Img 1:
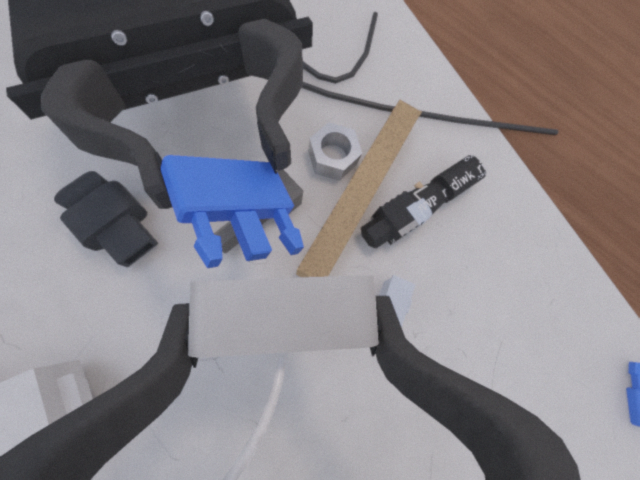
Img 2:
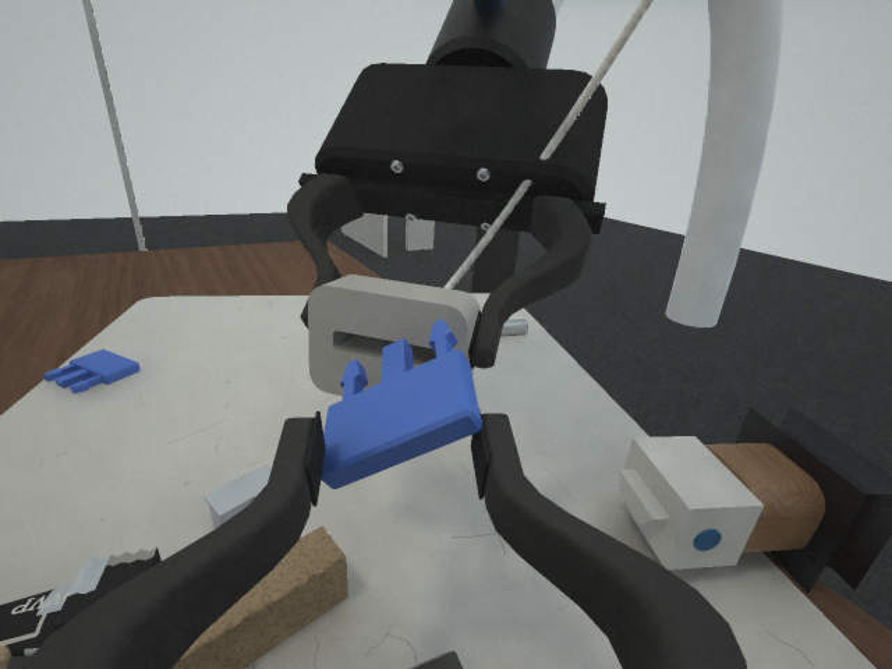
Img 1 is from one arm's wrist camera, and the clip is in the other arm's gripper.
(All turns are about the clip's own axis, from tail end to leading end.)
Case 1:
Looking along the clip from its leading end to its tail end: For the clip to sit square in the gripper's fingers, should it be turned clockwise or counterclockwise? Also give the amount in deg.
Counterclockwise, 30 degrees

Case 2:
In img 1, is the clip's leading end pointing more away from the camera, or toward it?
Toward

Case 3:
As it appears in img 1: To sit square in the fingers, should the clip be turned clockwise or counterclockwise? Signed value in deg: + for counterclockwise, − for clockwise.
+30

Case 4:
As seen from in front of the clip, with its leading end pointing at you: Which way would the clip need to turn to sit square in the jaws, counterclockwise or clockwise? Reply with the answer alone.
Counterclockwise

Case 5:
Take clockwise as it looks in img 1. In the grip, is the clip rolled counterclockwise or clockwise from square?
Clockwise
